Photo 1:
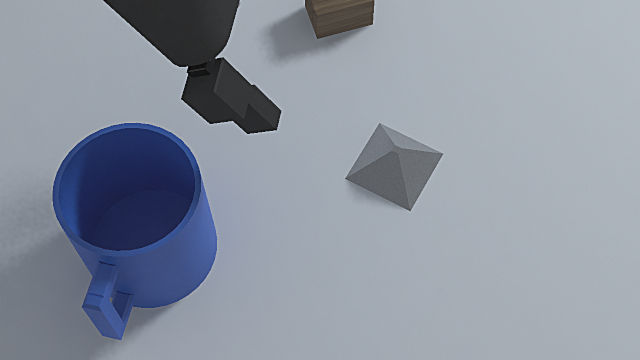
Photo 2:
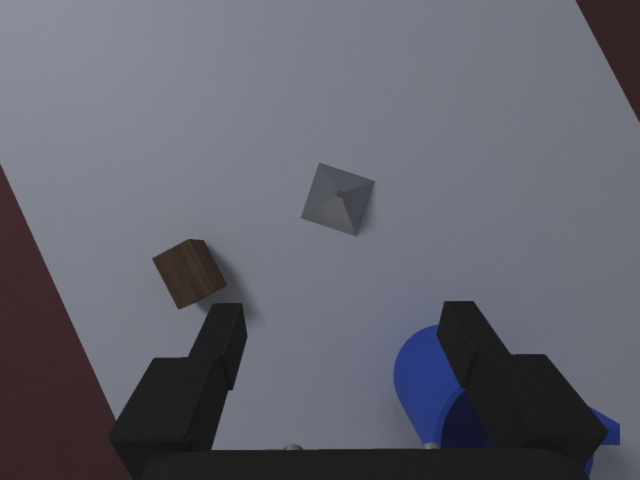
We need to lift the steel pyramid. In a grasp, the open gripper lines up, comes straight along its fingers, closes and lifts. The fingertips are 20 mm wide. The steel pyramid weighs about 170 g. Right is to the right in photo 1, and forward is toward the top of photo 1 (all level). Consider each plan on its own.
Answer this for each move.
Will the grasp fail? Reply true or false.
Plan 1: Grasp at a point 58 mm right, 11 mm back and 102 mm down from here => true
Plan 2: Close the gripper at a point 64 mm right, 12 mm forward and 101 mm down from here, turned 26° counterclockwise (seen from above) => true
